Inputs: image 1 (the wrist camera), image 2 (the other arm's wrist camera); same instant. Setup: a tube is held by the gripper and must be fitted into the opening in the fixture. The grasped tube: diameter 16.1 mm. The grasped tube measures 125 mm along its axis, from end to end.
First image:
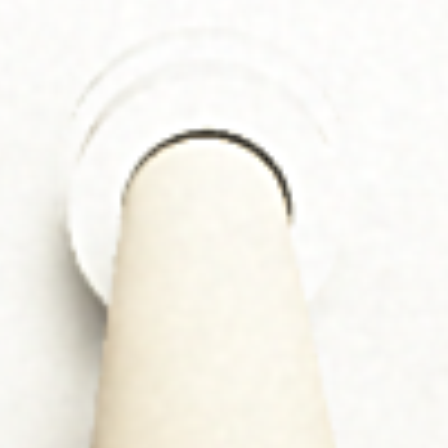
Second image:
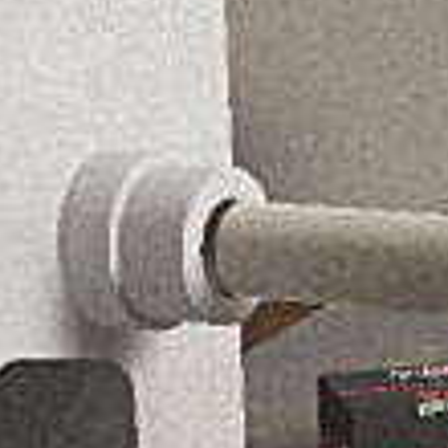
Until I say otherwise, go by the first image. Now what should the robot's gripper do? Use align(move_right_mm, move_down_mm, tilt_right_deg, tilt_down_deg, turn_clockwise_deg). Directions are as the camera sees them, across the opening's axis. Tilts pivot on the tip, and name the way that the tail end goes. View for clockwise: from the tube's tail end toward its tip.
align(0.3, 0.0, 0, 0, 0)
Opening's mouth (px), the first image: [206, 213]
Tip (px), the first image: [203, 219]
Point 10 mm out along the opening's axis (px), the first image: [207, 236]
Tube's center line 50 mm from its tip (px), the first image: [209, 364]
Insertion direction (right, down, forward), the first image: [-0.04, -0.38, 0.92]
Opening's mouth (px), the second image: [229, 247]
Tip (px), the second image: [242, 248]
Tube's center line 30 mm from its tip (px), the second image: [397, 261]
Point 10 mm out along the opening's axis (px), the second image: [279, 251]
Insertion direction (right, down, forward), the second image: [-0.91, -0.11, 0.39]
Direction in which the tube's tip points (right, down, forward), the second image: [-0.91, -0.11, 0.39]
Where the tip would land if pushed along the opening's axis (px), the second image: [228, 247]
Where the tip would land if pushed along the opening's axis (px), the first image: [203, 213]
